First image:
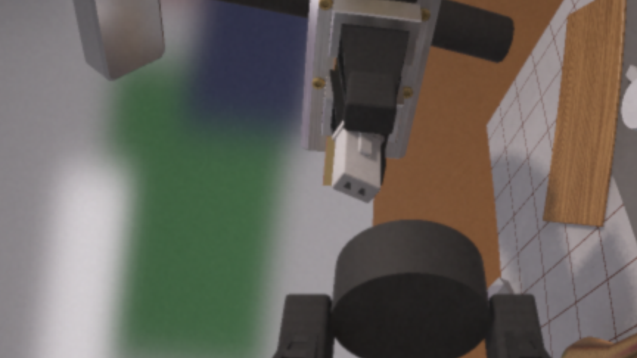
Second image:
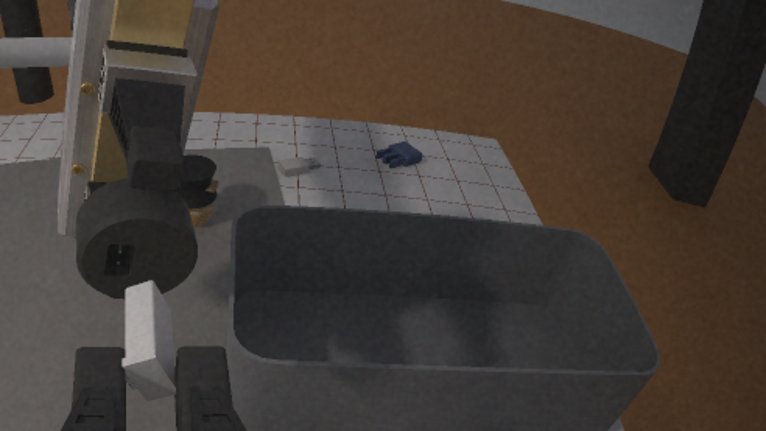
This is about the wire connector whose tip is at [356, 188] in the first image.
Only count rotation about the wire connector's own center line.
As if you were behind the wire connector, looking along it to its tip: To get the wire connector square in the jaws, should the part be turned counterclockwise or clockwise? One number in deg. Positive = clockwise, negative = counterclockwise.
24
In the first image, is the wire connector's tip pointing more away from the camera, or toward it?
Toward
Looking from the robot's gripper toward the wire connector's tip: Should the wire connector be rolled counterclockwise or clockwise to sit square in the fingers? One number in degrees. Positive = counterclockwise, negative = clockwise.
-24
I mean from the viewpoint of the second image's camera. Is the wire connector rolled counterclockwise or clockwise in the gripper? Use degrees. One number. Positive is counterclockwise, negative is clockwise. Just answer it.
24
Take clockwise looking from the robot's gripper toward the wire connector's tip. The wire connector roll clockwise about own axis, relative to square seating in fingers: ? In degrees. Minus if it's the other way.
-24
